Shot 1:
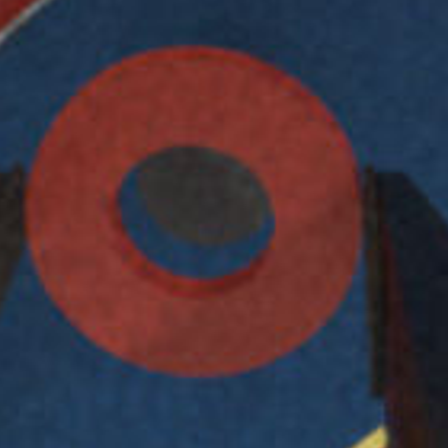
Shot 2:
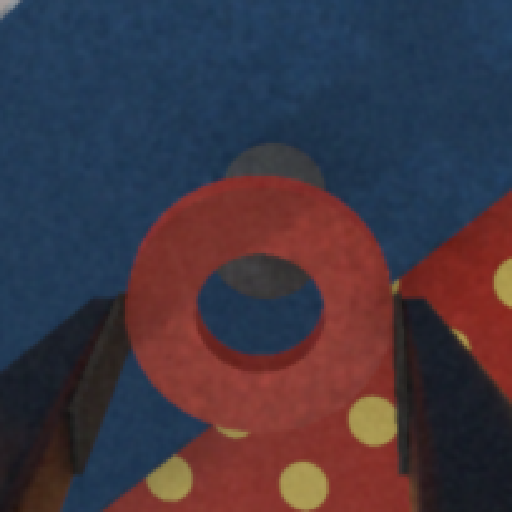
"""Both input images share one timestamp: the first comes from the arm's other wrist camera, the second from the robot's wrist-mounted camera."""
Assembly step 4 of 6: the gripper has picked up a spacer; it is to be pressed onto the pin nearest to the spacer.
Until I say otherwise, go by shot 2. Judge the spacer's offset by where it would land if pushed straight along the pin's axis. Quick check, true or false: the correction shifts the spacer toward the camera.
True

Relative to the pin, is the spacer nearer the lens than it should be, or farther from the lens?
Farther

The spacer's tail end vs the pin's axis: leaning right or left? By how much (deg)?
3° right
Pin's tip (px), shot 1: x=208, y=179
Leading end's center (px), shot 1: x=198, y=204
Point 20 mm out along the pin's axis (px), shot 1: x=192, y=269
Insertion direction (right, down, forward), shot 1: [0.00, -0.34, 0.94]
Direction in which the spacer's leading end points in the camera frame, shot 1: [0.05, -0.33, 0.94]
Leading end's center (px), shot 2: x=260, y=298
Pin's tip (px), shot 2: x=265, y=246
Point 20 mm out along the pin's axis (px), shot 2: x=253, y=320
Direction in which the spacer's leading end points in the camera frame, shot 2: [-0.05, -0.39, 0.92]
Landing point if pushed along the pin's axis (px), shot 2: x=266, y=260
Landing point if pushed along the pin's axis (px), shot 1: x=207, y=161
